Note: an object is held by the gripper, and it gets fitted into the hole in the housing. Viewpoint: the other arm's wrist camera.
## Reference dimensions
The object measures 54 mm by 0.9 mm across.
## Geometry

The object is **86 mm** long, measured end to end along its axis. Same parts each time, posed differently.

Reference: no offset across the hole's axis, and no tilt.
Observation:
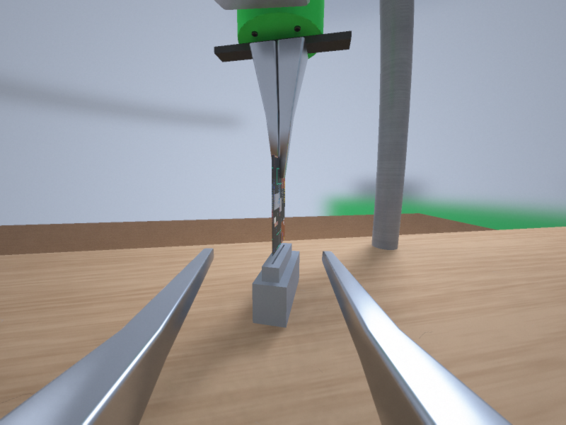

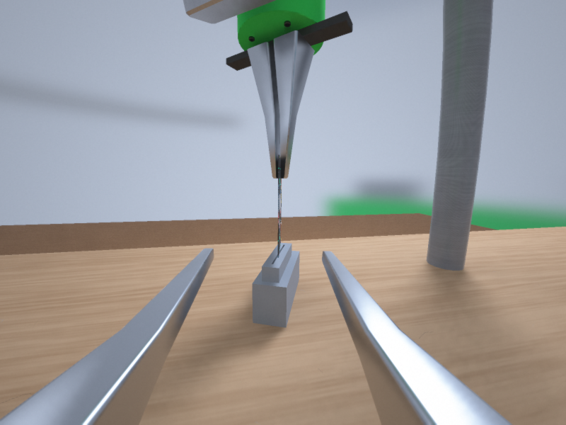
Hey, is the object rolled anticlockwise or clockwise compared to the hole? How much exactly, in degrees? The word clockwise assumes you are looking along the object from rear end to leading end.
Anticlockwise, 9.7°
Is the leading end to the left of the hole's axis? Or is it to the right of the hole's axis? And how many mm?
Right, 0.7 mm
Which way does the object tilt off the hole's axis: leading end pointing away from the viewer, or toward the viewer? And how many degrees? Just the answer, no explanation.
0.0°
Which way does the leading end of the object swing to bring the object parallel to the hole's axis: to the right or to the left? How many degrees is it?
0.0°
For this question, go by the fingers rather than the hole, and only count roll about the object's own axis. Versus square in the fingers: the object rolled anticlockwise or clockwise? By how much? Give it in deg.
Anticlockwise, 30.4°
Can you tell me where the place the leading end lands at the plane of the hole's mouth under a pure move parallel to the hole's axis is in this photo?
[279, 254]

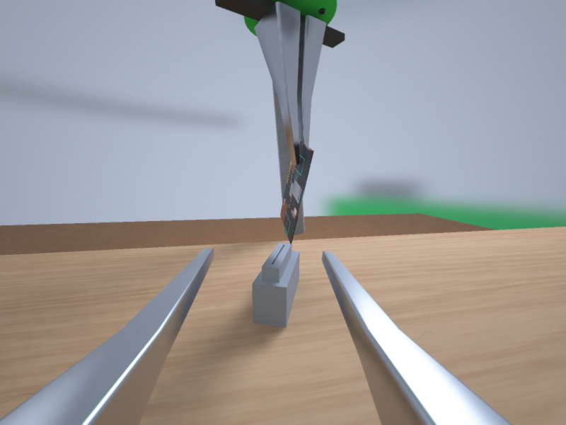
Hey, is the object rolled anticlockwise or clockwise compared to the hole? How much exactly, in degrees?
Anticlockwise, 24.3°
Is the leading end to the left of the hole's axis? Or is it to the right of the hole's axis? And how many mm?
Right, 6.0 mm
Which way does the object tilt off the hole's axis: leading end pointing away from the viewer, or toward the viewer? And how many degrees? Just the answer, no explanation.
Away, 17.6°
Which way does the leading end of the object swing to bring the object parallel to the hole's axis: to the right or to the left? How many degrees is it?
Right, 9.6°
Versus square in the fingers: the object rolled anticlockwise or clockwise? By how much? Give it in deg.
Clockwise, 24.9°
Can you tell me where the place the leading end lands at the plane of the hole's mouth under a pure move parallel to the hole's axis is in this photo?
[284, 250]

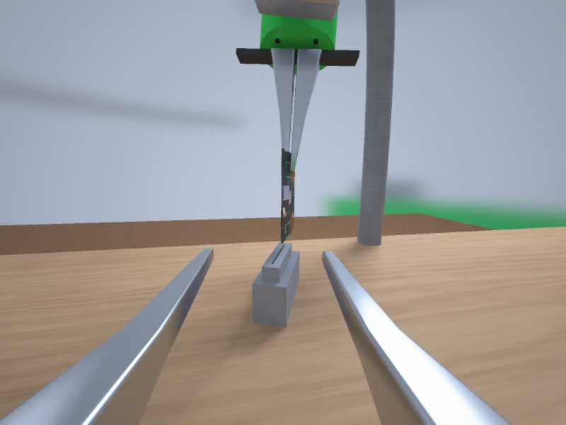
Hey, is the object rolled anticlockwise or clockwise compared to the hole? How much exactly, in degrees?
Clockwise, 3.6°
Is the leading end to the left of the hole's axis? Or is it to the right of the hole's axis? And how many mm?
Right, 9.2 mm
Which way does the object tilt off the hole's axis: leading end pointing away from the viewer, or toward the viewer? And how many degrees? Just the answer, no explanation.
Toward, 1.6°
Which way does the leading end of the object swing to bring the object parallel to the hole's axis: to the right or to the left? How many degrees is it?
0.0°
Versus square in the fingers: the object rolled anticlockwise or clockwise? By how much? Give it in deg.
Clockwise, 10.4°
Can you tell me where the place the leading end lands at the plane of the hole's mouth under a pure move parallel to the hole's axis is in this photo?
[287, 249]

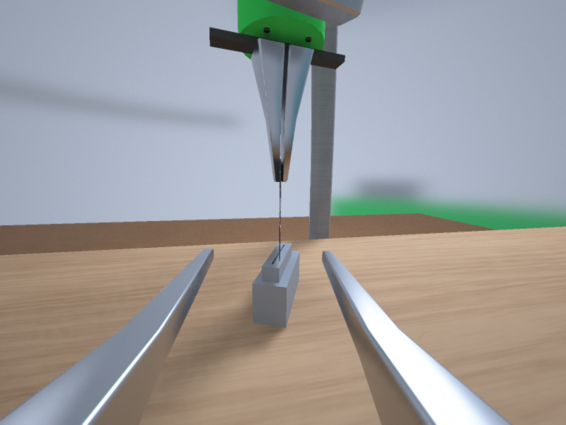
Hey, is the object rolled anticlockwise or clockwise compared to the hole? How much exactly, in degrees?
Anticlockwise, 11.3°
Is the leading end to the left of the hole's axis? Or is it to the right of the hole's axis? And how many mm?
Right, 1.0 mm
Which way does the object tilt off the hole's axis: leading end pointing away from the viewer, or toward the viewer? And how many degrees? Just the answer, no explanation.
0.0°
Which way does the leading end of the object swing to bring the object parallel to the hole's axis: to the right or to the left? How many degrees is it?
0.0°
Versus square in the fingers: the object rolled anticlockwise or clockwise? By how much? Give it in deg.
Clockwise, 18.0°
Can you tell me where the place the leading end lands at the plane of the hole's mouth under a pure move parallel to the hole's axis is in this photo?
[279, 254]

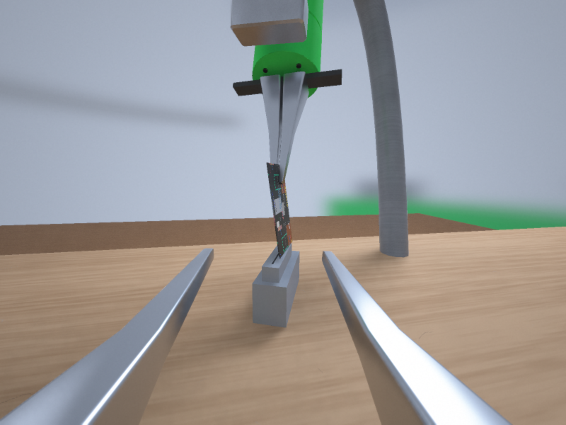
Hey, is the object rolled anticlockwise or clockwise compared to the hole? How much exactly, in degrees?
Clockwise, 3.1°
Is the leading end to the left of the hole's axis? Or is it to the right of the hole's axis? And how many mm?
Right, 7.7 mm
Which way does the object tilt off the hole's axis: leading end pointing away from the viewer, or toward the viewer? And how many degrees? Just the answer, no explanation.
Toward, 1.9°
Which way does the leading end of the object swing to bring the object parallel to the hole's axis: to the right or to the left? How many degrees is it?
Left, 7.7°
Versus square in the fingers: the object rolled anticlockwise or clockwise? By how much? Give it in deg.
Clockwise, 0.2°
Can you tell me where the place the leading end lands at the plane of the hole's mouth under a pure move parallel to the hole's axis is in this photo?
[286, 251]

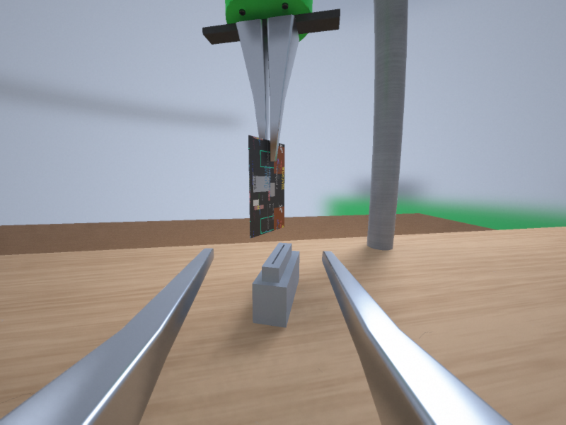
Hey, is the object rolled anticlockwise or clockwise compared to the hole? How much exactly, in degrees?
Clockwise, 21.5°
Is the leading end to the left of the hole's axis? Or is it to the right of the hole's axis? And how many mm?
Left, 9.9 mm
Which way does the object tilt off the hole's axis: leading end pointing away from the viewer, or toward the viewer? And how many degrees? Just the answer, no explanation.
Toward, 1.2°
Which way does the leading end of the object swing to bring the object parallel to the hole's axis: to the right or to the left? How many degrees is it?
Left, 0.1°
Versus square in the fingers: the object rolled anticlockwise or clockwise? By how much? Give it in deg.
Clockwise, 21.5°
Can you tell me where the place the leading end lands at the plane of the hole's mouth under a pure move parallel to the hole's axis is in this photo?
[268, 253]
